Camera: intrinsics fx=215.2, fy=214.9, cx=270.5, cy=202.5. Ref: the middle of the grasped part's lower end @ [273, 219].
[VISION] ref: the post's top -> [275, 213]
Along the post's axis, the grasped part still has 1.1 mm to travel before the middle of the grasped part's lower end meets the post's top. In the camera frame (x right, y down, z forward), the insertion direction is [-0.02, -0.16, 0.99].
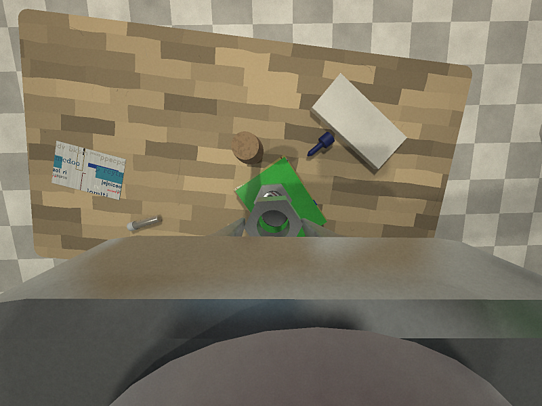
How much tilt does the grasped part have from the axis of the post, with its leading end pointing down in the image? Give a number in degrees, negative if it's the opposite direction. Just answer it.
-1.6
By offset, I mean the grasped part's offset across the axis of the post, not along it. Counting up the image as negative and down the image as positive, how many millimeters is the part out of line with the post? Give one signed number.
+4.3 mm
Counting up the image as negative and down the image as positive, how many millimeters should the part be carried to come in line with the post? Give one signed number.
-4.3 mm
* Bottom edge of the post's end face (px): [275, 226]
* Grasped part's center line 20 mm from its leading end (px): [273, 225]
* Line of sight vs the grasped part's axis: 15.1 degrees
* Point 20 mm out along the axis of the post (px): [276, 219]
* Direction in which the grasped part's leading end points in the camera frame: [0.02, -0.19, 0.98]
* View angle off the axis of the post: 12.2 degrees
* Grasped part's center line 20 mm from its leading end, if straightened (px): [274, 225]
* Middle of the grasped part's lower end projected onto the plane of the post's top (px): [273, 218]
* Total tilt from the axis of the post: 2.9 degrees
